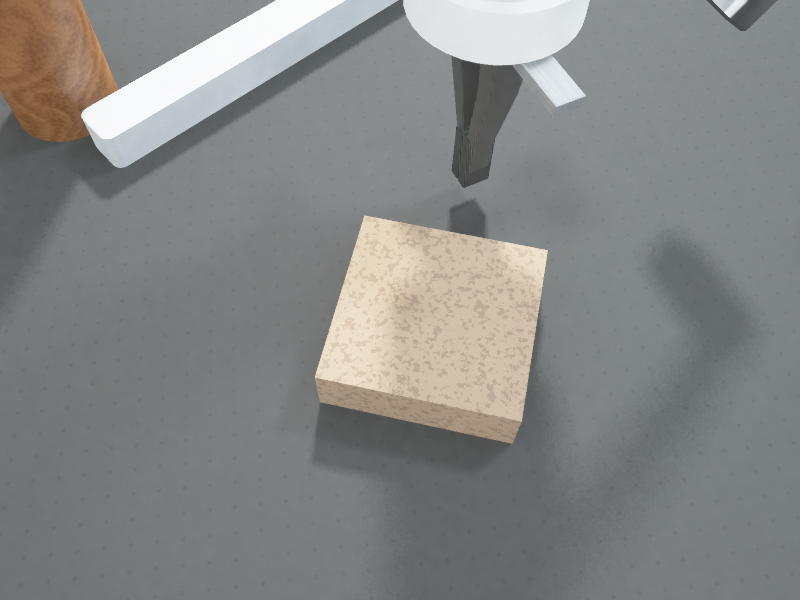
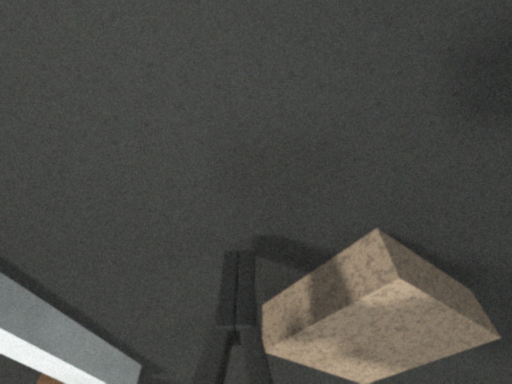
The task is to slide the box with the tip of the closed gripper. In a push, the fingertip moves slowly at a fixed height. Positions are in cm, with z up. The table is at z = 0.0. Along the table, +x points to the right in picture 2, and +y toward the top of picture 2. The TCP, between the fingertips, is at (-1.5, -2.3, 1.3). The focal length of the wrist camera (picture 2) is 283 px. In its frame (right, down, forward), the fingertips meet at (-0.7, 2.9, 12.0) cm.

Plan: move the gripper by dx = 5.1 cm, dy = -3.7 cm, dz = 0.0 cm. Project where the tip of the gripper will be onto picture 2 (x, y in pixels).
(344, 307)

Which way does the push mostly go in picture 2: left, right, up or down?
right

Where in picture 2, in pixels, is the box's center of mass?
(369, 319)

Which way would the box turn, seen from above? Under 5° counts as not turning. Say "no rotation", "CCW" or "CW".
no rotation

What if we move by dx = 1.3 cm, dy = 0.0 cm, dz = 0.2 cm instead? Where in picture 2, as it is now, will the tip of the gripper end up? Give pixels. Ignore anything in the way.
(270, 264)
